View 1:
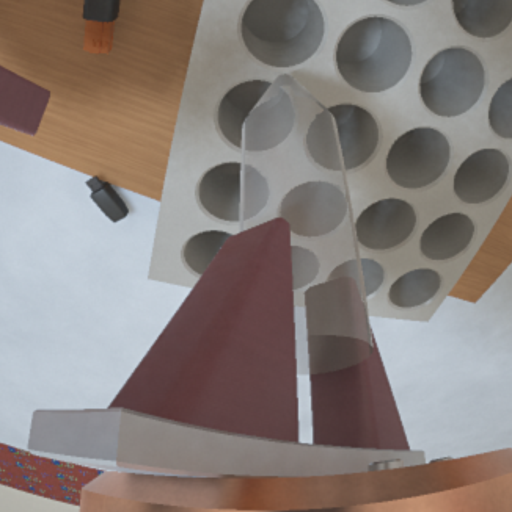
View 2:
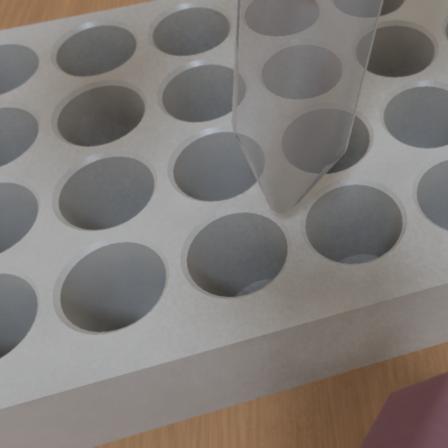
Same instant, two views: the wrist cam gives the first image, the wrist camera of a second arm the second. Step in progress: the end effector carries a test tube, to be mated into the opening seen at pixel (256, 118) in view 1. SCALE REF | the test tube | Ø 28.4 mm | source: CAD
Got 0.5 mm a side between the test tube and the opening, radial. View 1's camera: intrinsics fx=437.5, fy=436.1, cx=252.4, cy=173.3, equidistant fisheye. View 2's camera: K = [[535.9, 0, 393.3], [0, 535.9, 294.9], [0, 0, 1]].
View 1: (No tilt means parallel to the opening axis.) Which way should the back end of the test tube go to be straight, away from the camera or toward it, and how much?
Toward the camera, 18 degrees.
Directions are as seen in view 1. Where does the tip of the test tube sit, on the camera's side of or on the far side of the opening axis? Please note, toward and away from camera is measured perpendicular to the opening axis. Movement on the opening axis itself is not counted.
camera's side
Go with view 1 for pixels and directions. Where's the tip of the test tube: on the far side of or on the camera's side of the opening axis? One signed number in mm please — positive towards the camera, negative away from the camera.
16
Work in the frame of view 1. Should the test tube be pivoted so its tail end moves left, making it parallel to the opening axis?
no
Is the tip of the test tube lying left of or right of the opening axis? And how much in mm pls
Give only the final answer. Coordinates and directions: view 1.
right, 12 mm
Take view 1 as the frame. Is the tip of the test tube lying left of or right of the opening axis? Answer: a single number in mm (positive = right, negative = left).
12
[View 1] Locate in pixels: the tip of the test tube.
(284, 82)
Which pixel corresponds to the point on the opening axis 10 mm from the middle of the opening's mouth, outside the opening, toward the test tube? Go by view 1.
(257, 129)
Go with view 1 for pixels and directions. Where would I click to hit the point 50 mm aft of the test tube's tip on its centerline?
(294, 198)
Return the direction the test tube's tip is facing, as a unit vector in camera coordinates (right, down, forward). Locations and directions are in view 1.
[0.00, -0.75, 0.66]
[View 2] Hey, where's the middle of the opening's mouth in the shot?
(353, 220)
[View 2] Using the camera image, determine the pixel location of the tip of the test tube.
(281, 204)
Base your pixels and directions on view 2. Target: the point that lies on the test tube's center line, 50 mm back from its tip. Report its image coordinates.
(305, 34)
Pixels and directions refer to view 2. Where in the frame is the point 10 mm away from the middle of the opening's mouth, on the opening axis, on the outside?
(350, 198)
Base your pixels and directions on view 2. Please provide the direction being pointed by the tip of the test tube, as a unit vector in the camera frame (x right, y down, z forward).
[-0.26, 0.59, 0.76]
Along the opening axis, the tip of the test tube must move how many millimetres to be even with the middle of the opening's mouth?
10 mm
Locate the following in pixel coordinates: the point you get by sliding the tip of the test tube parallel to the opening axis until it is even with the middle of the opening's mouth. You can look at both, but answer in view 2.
(287, 224)
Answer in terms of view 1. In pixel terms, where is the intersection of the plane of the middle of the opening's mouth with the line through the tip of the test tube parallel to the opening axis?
(282, 74)
